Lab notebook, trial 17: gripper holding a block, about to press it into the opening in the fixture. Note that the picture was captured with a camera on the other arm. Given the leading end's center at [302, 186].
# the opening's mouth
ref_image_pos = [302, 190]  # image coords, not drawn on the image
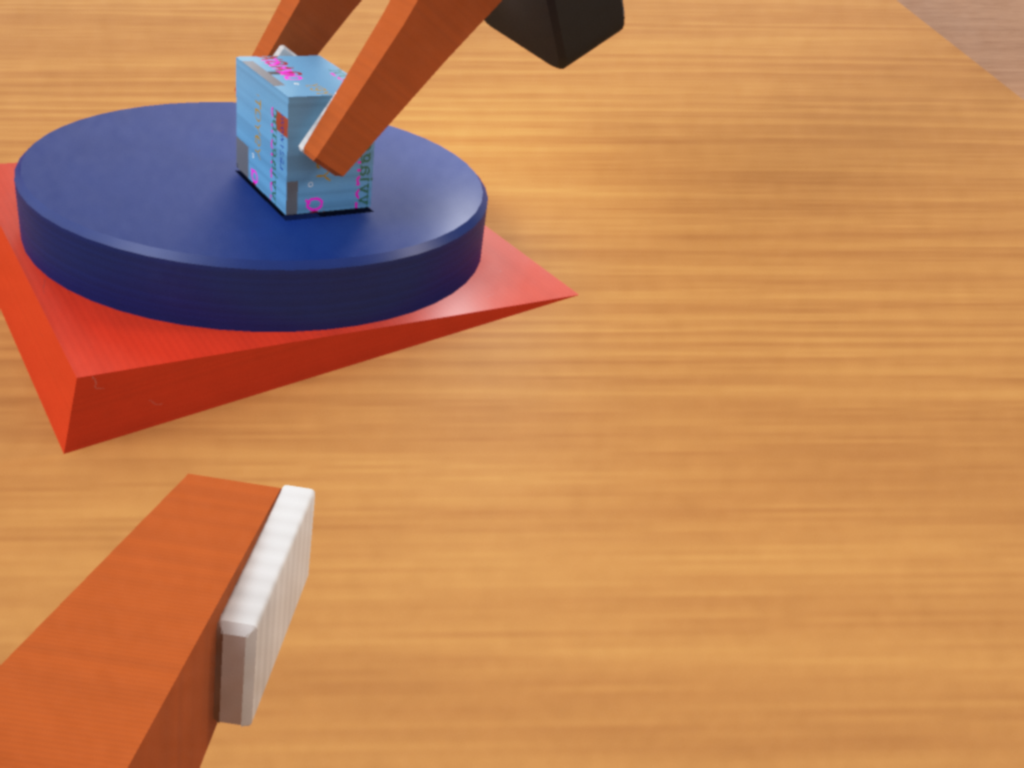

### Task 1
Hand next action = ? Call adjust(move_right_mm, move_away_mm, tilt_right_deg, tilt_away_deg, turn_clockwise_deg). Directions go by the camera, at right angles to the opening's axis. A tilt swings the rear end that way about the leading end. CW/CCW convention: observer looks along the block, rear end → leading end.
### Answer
adjust(0.2, 0.1, 0, 0, 0)

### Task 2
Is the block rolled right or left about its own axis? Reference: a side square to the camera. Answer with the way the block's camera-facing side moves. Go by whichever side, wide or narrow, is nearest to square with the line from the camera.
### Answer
right
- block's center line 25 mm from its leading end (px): [305, 74]
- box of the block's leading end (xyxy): [236, 161, 370, 215]
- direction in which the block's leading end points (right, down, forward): [-0.13, 0.86, 0.50]
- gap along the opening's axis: 1 mm
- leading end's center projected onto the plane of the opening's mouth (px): [301, 190]
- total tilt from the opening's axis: 0 degrees
